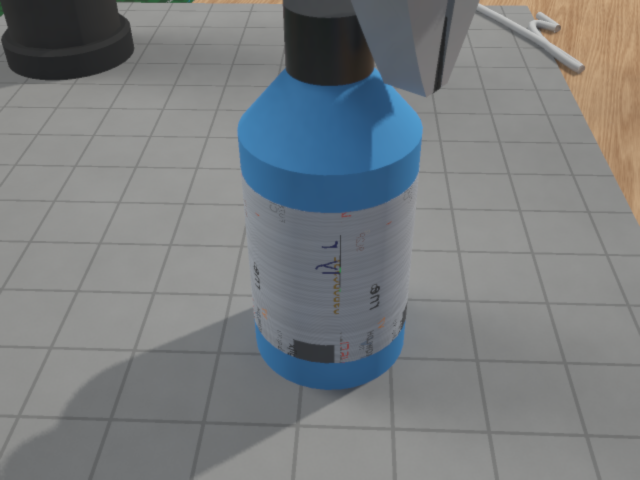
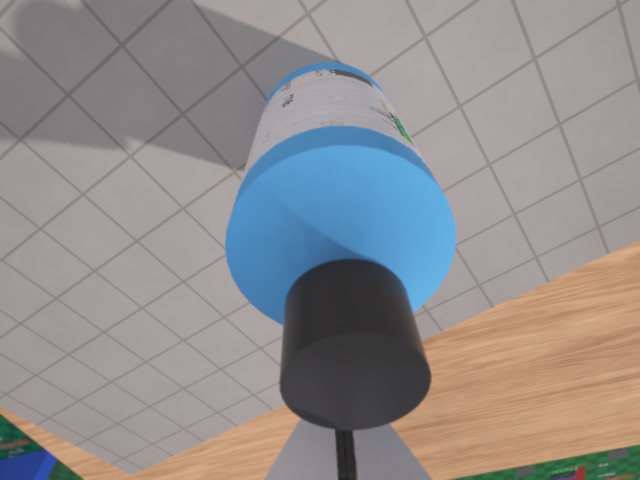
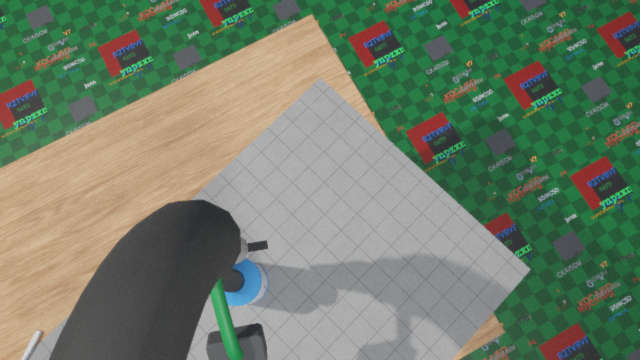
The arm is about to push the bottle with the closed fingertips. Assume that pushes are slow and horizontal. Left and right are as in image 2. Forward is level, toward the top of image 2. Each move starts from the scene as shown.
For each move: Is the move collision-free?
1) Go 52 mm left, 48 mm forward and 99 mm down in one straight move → No
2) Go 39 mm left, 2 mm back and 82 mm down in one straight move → No
